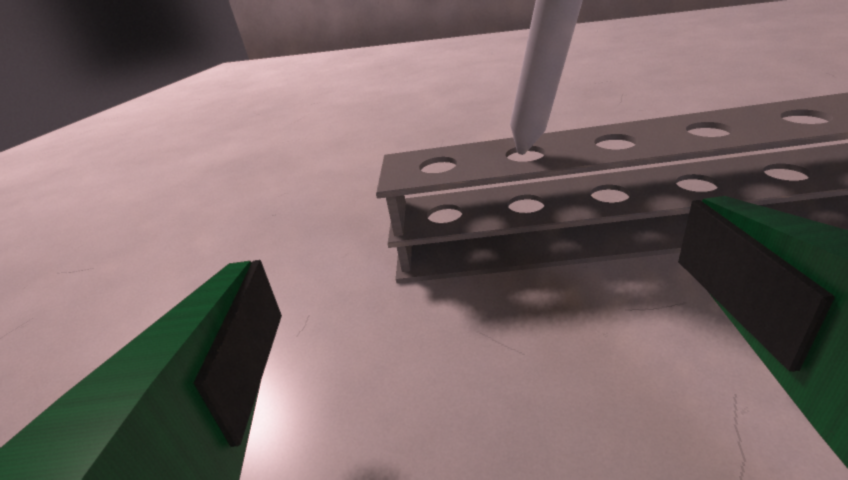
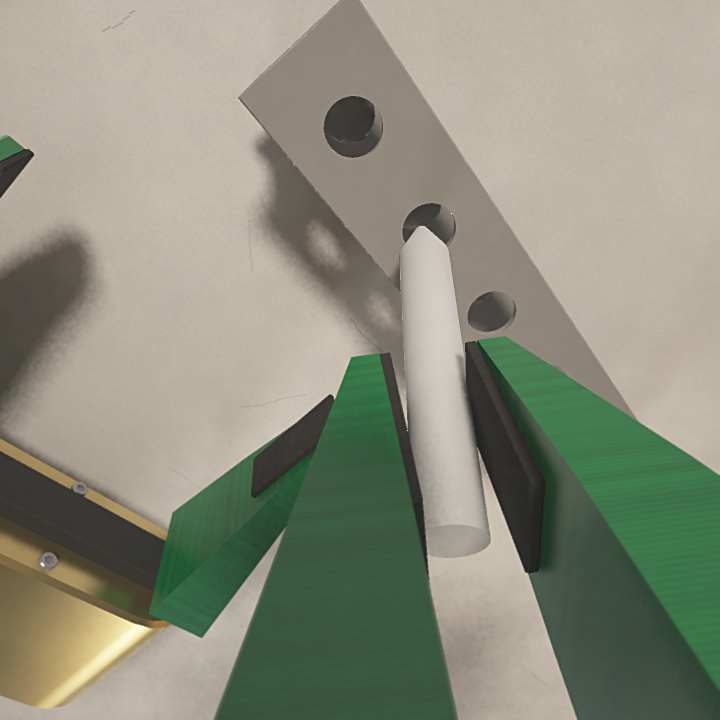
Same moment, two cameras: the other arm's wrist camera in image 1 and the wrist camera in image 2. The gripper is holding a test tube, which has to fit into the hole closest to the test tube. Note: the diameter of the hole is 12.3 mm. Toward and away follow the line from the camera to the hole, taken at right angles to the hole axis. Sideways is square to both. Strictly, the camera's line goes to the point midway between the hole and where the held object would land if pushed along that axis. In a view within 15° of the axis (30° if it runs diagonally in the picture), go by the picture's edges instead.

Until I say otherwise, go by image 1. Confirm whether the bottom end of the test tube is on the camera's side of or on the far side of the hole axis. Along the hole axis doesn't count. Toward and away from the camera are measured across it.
camera's side
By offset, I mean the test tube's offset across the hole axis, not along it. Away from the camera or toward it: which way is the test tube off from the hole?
toward
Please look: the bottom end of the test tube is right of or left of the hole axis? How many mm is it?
left, 1.2 mm
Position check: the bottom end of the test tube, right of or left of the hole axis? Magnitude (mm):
left, 1.2 mm
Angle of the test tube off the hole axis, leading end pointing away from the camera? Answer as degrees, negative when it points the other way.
12
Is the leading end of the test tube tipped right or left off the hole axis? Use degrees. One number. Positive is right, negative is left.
-12
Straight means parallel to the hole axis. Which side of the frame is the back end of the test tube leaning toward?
Right
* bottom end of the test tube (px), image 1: [521, 152]
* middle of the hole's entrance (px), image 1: [525, 153]
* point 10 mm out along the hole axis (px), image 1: [524, 122]
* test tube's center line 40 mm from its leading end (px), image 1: [555, 15]
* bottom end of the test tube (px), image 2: [421, 230]
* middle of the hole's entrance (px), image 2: [429, 230]
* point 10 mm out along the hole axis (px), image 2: [437, 245]
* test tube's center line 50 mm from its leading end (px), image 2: [438, 408]
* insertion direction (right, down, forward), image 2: [-0.07, -0.51, 0.85]
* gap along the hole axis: 1.1 mm
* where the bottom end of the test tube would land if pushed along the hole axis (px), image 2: [420, 229]
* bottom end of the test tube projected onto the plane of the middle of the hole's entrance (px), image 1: [521, 155]
